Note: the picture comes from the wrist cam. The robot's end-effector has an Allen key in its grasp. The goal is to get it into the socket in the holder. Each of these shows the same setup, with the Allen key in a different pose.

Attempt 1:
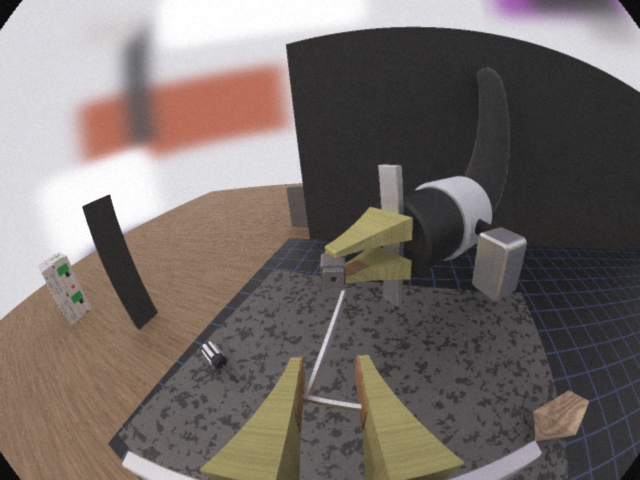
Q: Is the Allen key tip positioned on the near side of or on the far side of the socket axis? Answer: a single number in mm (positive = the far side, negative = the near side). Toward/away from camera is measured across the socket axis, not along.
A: 0.0
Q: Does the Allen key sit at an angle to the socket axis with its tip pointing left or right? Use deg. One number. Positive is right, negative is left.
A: +18
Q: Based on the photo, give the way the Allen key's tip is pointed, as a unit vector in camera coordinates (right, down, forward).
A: [0.29, -0.52, 0.80]

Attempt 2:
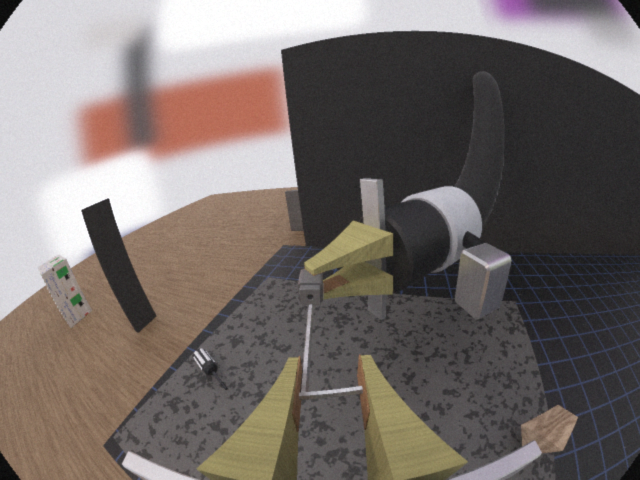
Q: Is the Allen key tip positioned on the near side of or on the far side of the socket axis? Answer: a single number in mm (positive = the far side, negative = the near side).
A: +0.4
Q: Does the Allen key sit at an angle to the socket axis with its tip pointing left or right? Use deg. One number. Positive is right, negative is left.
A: 0
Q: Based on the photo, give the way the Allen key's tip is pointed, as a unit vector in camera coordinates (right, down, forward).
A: [0.01, -0.32, 0.95]

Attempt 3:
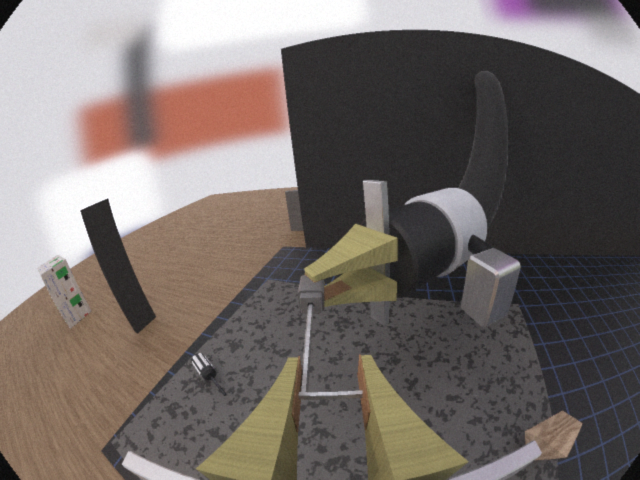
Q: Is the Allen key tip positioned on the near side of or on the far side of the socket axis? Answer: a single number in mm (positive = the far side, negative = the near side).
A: 0.0
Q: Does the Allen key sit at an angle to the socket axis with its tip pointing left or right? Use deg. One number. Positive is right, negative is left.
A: 0
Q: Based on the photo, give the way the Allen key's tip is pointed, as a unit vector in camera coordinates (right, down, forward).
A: [0.01, -0.32, 0.95]

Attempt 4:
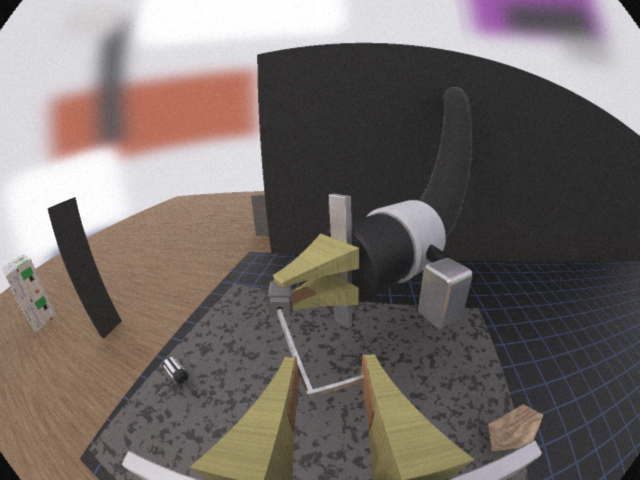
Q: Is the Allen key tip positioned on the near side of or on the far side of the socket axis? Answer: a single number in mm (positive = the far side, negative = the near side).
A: -6.3
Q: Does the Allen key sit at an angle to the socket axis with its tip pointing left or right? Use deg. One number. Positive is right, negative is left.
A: -12
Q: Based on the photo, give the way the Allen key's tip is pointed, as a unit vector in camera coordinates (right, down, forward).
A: [-0.33, -0.26, 0.91]

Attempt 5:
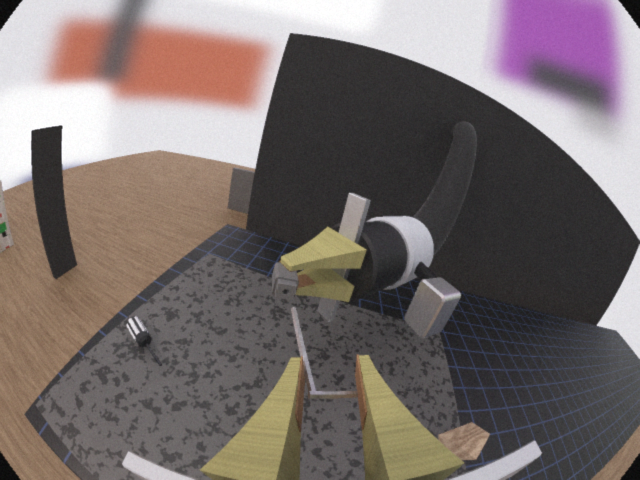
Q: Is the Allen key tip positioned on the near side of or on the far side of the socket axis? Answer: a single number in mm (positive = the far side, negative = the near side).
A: +1.2
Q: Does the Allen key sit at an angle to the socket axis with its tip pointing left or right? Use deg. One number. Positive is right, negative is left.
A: -2
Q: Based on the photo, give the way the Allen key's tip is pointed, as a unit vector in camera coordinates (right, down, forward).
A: [-0.21, -0.28, 0.94]

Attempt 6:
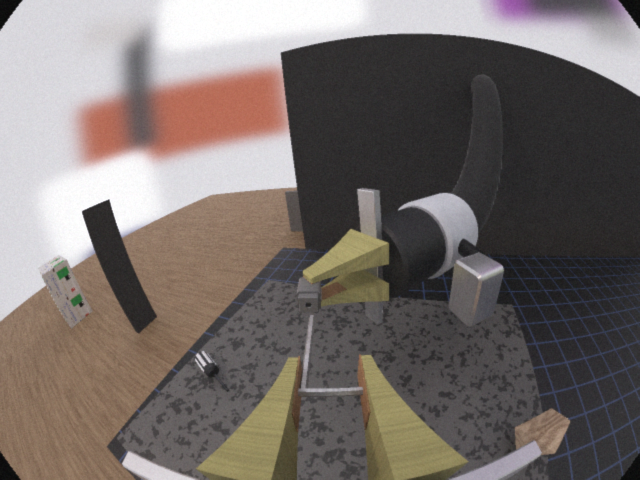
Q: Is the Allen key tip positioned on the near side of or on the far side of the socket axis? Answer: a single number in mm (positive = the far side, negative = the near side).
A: -0.4
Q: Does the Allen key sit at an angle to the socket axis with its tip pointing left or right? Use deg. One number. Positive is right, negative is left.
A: +1
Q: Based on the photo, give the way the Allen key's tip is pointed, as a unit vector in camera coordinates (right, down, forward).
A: [0.02, -0.17, 0.99]
